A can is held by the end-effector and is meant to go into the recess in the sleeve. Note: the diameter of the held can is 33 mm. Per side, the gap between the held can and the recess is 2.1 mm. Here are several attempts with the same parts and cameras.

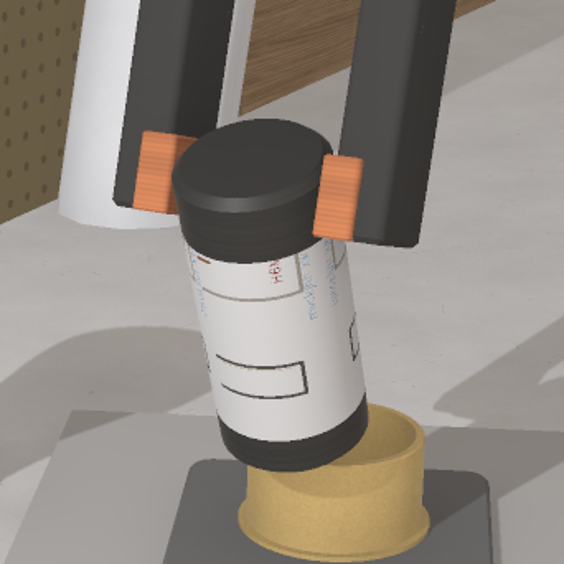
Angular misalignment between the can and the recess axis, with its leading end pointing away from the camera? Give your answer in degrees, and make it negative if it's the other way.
18

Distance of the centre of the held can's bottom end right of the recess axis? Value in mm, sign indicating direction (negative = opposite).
-9

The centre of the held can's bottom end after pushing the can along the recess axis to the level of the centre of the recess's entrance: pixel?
[294, 464]

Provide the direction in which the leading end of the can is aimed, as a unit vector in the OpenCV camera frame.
[0.19, 0.77, 0.61]

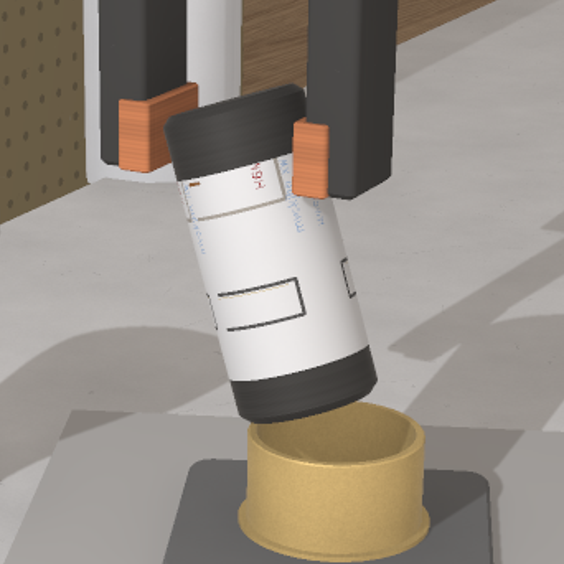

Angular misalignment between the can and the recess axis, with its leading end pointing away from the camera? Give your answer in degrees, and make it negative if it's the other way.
-11

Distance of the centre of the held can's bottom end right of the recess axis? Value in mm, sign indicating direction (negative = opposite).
-6

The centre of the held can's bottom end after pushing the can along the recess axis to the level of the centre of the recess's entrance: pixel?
[309, 434]

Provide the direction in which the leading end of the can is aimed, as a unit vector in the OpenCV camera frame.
[0.26, 0.96, 0.14]

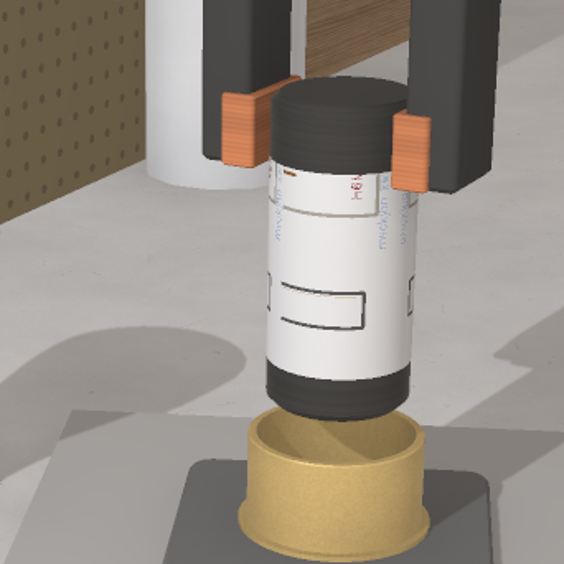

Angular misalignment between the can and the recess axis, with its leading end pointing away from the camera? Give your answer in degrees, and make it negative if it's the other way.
0

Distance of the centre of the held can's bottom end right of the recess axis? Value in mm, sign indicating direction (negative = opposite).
0

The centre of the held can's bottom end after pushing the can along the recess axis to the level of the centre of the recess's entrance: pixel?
[336, 431]

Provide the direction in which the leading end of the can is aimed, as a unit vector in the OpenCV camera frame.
[0.02, 0.93, 0.36]

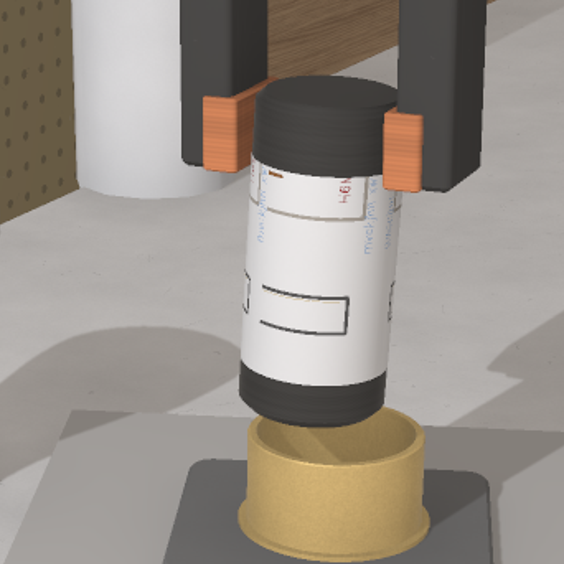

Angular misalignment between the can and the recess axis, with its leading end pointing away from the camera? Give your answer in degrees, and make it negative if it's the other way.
0

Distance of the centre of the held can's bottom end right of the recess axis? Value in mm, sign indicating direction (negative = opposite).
-6

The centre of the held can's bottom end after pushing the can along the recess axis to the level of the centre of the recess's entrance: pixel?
[309, 445]

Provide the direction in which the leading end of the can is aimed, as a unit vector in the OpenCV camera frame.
[-0.02, 0.93, 0.38]

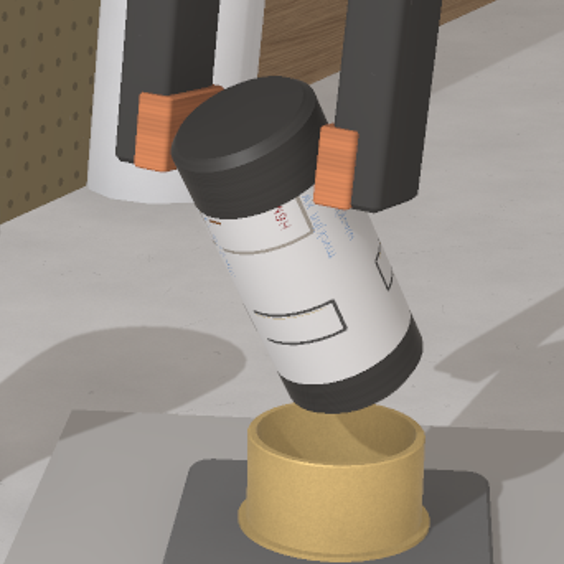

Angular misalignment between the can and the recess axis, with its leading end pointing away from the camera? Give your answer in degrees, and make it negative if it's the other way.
18

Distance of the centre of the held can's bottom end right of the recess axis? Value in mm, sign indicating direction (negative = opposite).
4

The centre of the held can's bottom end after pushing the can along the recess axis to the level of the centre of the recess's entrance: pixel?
[355, 433]

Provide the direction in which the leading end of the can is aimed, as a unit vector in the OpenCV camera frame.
[0.42, 0.74, 0.53]

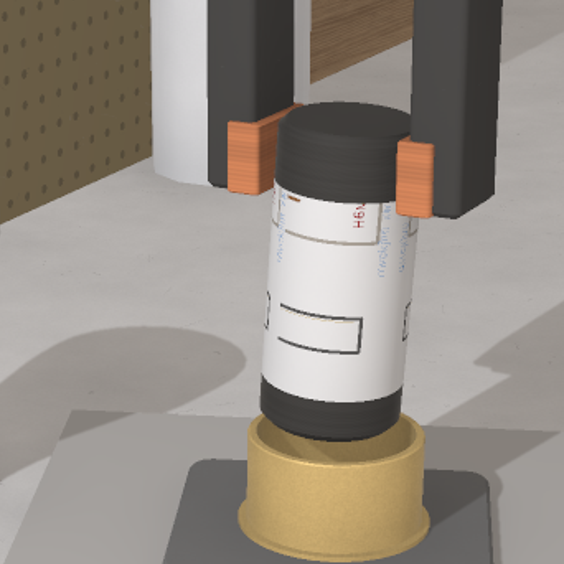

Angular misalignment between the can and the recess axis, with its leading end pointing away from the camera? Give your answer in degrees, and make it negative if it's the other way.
1

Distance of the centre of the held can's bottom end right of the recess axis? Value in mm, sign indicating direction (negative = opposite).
-2

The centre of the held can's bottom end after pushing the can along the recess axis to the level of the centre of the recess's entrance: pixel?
[328, 420]

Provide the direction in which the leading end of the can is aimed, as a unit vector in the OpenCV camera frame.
[-0.03, 0.92, 0.39]

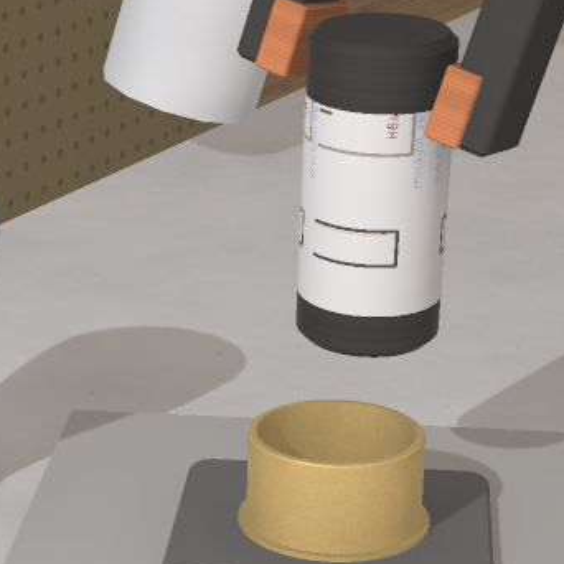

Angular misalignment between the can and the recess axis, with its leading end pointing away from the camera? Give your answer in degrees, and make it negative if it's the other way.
3

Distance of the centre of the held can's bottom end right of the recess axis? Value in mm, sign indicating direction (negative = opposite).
6

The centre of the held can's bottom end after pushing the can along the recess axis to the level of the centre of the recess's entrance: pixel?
[363, 414]

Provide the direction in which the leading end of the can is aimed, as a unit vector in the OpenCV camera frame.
[0.01, 0.91, 0.42]

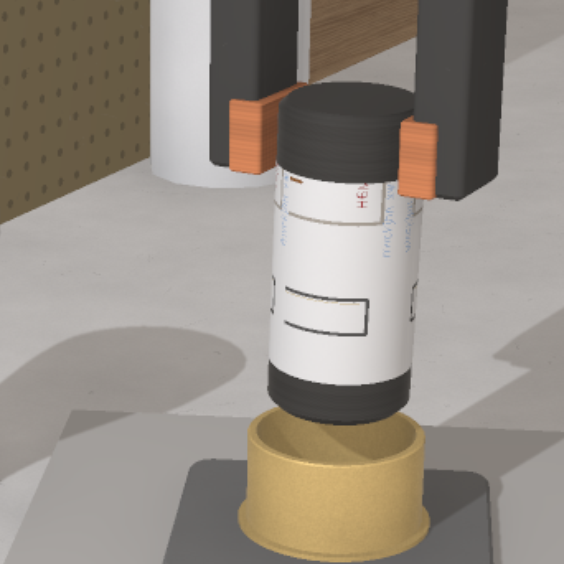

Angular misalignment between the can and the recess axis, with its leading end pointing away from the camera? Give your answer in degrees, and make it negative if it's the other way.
2

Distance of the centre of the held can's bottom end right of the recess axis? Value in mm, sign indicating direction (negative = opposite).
0

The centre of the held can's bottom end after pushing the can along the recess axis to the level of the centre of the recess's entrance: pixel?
[337, 425]

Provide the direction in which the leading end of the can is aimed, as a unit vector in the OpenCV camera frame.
[0.00, 0.92, 0.39]
